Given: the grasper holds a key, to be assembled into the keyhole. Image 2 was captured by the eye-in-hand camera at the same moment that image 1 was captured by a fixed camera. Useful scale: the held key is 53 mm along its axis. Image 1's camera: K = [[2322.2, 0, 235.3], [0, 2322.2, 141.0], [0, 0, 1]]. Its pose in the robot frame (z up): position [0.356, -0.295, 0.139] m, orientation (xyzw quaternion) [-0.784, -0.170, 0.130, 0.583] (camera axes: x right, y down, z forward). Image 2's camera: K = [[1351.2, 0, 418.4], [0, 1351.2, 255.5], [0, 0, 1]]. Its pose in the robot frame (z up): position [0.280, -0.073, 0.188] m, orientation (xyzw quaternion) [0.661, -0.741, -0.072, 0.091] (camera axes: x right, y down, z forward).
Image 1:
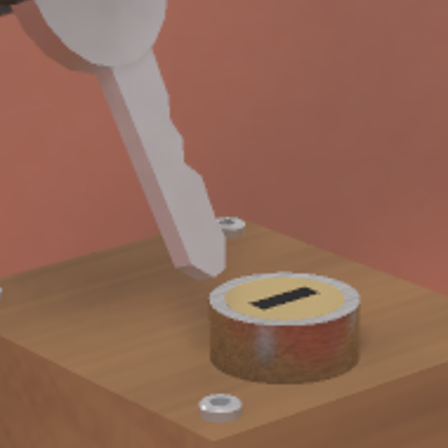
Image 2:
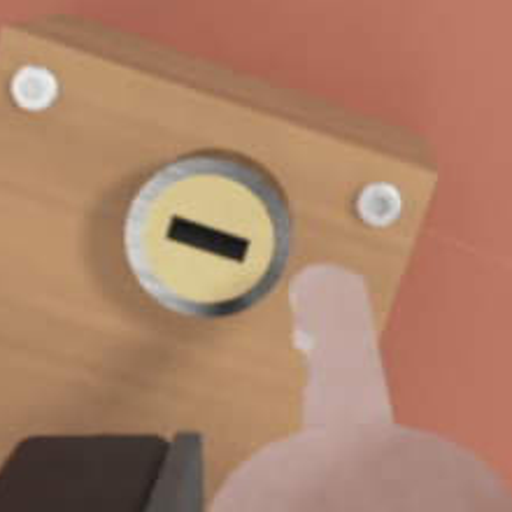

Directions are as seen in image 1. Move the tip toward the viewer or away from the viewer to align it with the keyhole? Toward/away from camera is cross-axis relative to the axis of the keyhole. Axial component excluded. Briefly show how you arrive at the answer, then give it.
Image 1: tip at [211, 274], keyhole at [284, 298]
Image 2: tip at [320, 273], keyhole at [207, 239]
Let g be the gap along the axis, d the offset away from image 1's camera, and s the offset to the right in image 1
s ≈ -8.7 mm
In image 1 it looks 2.8 mm out along the axis: 0.94 g + 0.35 d + 0.01 s = 2.8
In image 2 it looks -2.3 mm out along the axis: 0.24 g + 0.84 d - 0.49 s = -2.3
Solving: g = 6.7 mm, d = -9.7 mm
=> Away
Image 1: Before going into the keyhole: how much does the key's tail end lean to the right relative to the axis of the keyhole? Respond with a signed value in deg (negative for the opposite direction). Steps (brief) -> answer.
Tip at [211, 274]
30 mm back along its center line: [115, 38]
If it were straight, that would be at [209, 24]
The difference has a component of 94.9 px to the left
At about 8.79 px/mm, that's 94.9 / 8.79 = 10.8 mm
Its tail end leans asin(10.8 / 30) = 21° that way, so its tip points to the right
=> -21
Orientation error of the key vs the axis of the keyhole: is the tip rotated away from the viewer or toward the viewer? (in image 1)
Toward
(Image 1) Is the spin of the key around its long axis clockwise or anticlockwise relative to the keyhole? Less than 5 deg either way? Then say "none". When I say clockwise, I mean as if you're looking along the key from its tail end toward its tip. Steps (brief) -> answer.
Across its tip, its midline runs from [203, 276] to [220, 272]
Matched to the keyhole, that would run from [205, 274] to [217, 274]
So it's rolled about 20° anticlockwise
=> Anticlockwise
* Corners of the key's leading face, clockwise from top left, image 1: [198, 280], [209, 271], [225, 268], [214, 277]
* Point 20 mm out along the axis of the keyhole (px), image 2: [184, 283]
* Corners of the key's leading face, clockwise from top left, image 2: [308, 265], [332, 263], [332, 282], [308, 283]
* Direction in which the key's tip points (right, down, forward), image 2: [-0.15, -0.55, 0.82]
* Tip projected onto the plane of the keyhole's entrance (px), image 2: [322, 259]
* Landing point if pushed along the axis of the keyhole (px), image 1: [212, 327]
